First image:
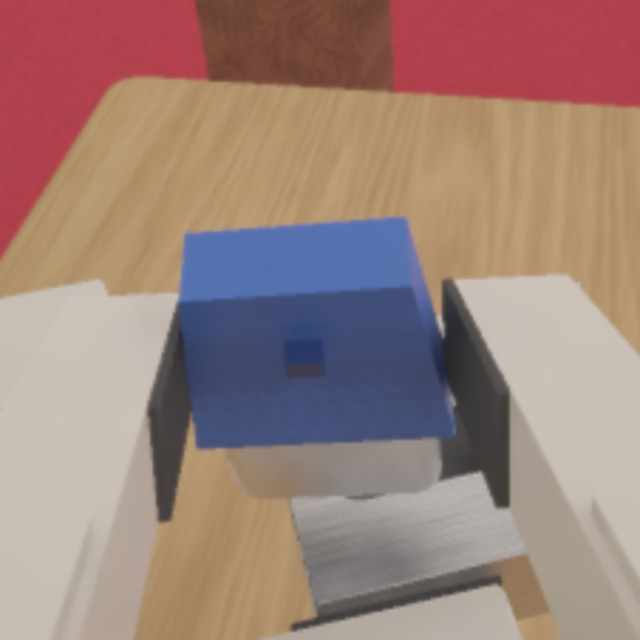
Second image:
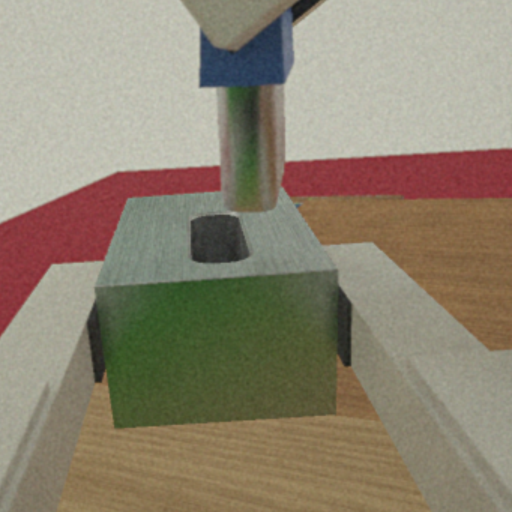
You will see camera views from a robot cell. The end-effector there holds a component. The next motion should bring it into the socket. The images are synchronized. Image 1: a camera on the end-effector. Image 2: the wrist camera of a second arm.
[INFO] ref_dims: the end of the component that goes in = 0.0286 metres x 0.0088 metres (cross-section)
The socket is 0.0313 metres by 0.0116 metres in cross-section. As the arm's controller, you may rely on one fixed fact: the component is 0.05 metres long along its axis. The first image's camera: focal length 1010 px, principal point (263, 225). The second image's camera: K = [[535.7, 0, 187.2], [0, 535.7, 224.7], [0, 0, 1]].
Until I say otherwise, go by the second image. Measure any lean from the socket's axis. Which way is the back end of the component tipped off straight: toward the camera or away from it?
The back end is tipped toward the camera.
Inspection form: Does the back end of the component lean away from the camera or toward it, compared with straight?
The back end leans 3° toward the camera.
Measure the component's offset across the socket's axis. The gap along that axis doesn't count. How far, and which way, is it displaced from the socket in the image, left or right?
8.2 mm right
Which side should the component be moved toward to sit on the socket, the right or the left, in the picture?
left
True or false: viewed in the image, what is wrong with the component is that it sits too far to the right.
True
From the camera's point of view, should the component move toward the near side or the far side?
Toward the far side.
